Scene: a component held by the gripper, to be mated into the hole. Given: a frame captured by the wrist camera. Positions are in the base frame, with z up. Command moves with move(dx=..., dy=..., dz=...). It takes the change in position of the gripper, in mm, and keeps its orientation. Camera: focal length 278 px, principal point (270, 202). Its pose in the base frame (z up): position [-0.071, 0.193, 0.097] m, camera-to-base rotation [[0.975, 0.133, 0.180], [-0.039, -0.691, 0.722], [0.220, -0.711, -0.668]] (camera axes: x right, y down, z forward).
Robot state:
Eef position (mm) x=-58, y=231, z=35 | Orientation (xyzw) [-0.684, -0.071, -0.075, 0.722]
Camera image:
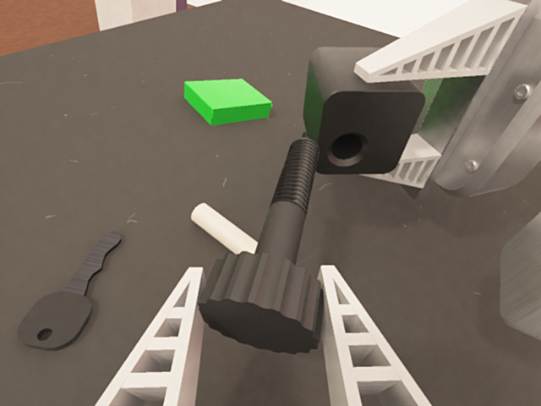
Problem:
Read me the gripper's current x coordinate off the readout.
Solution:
-58 mm
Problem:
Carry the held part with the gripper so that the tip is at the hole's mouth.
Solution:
move(dx=18, dy=2, dz=2)
